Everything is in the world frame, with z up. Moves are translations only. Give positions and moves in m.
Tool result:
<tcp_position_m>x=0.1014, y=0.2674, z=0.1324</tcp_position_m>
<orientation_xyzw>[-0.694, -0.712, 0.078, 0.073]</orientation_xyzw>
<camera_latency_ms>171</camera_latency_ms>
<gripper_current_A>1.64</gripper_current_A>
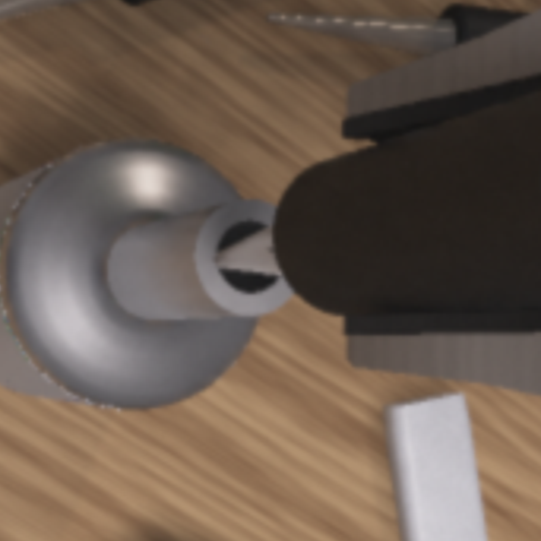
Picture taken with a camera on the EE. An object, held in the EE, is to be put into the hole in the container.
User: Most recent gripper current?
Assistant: 1.64 A
